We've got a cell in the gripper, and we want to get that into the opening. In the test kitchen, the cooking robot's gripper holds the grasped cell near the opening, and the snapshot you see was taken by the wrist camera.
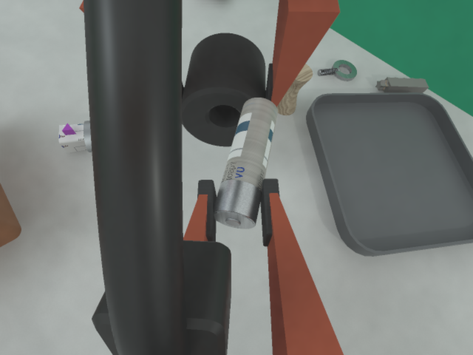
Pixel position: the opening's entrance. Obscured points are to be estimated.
(224, 119)

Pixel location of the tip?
(260, 110)

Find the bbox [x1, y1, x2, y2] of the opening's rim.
[208, 107, 240, 129]

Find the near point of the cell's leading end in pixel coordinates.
(262, 97)

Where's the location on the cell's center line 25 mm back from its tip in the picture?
(252, 144)

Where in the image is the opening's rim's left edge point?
(208, 118)

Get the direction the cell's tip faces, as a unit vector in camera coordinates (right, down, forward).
[0.22, -0.85, 0.48]

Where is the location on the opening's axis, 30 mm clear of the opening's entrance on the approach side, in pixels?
(220, 156)

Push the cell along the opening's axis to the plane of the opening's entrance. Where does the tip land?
(260, 99)

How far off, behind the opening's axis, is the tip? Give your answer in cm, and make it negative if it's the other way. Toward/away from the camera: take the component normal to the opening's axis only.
-1.91

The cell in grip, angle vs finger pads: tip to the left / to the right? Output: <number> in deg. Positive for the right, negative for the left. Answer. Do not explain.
+14
